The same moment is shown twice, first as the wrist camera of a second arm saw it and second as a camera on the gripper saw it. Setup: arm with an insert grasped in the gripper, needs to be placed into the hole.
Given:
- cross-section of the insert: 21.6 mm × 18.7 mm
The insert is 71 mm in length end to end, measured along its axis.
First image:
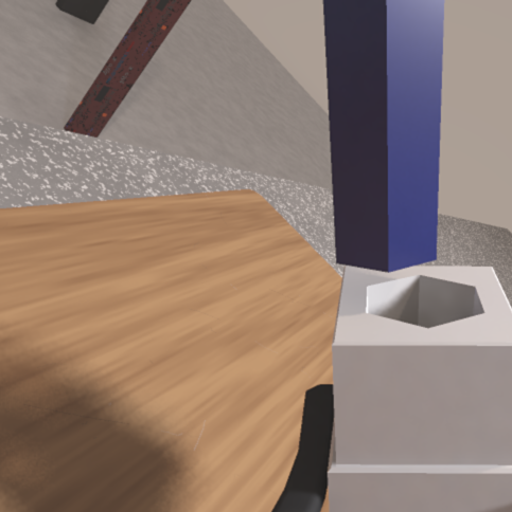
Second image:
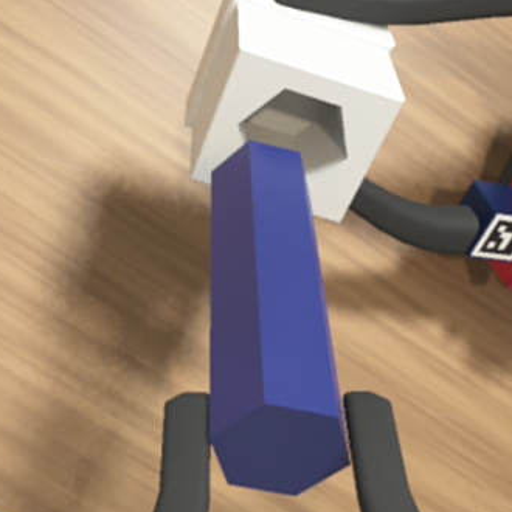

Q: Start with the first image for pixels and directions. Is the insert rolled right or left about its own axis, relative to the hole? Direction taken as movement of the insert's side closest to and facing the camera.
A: Right
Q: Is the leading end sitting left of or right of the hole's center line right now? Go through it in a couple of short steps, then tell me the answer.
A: Leading end at x=384, y=251, hole at x=423, y=298
Gap along the axis ≈ 7.9 mm
Pushed straight in, it lands at x=384, y=288
Its miss has a component of 39.4 px left
Scale that way ≈ 5.1 px/mm
Offset = 39.4 / 5.1 = 7.7 mm
Answer: Left
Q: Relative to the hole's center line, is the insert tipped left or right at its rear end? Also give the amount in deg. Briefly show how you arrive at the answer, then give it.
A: Leading end at x=384, y=251
30 mm back along its center line: x=382, y=86
If it were straight, that would be at x=385, y=86
The difference has a component of 2.7 px left
At about 5.82 px/mm, that's 2.7 / 5.82 = 0.5 mm
Its rear end leans asin(0.5 / 30) = 1° that way, so its leading end points right
Answer: 1 deg left
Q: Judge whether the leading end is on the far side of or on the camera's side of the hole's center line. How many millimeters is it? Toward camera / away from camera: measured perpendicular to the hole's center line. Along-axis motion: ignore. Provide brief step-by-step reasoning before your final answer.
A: The first image: leading end at x=384, y=251, hole at x=423, y=298
The second image: leading end at x=260, y=183, hole at x=293, y=141
Let g be the gap along the axis, d the offset away from the first image's camera, and s the offset to the right in the first image
s ≈ -7.7 mm
In the first image it looks 8.9 mm out along the axis: 0.91 g + 0.41 d + 0.02 s = 8.9
In the second image it looks -7.8 mm across the axis (right is positive): -0.86 d + 0.52 s = -7.8
Solving: g = 8.0 mm, d = 4.4 mm
Answer: 4.4 mm to the far side
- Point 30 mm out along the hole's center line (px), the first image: x=429, y=138
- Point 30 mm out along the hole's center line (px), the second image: x=304, y=221
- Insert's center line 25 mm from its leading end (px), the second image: x=266, y=256
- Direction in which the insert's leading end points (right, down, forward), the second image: [0.01, -0.62, 0.78]
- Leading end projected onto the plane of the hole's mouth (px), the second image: x=259, y=163
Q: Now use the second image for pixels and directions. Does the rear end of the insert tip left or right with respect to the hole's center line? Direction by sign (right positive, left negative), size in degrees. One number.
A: 0
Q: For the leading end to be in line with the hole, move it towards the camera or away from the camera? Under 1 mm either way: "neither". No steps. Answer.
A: Towards
